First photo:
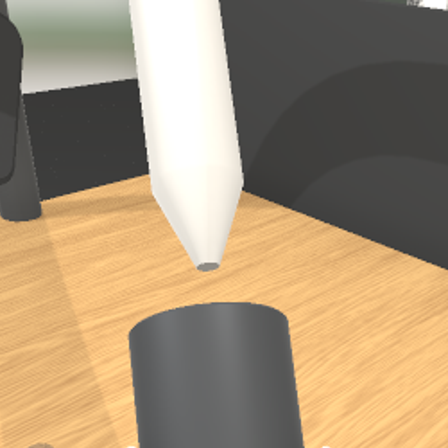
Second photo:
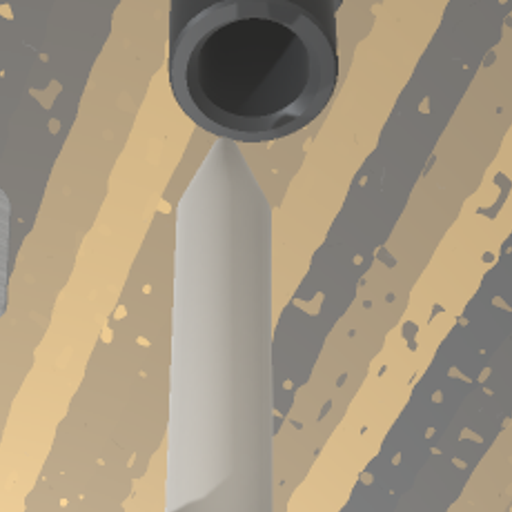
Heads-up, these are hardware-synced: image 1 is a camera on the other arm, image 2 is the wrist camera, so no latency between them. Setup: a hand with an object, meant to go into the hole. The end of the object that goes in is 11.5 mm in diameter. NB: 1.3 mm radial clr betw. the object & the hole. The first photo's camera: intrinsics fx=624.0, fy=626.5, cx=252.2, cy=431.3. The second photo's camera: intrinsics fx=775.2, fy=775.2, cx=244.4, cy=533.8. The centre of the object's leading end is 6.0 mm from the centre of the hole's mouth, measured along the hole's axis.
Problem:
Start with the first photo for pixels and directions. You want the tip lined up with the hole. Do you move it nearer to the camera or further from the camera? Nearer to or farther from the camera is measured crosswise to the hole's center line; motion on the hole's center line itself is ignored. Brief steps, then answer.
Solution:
The first photo: tip at (208, 266), hole at (208, 328)
The second photo: tip at (225, 146), hole at (253, 78)
Let g be the gap along the axis, d the offset away from the first photo's camera, and s the offset to the right in the first photo
s ≈ 0.8 mm
In the first photo it looks 7.4 mm out along the axis: 0.96 g - 0.28 d = 7.4
In the second photo it looks -3.7 mm across the axis (right is positive): 0.76 d + 0.65 s = -3.7
Solving: g = 6.1 mm, d = -5.6 mm
Answer: Further

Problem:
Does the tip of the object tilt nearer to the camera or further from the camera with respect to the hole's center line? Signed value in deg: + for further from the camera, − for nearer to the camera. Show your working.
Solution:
Tip at (208, 266)
30 mm back along its center line: (179, 42)
If it were straight, that would be at (182, 43)
The difference has a component of 1.6 px nearer to the camera
At about 5.8 px/mm, that's 1.6 / 5.8 = 0.3 mm
Its tail end leans asin(0.3 / 30) = 1° that way, so its tip points further from the camera
Answer: 1
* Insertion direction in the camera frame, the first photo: [0.12, 0.99, -0.12]
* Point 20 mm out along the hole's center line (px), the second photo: (255, 214)
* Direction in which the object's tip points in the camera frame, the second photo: [0.01, -0.95, 0.30]
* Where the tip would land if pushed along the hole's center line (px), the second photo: (225, 108)
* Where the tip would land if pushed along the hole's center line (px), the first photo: (213, 314)
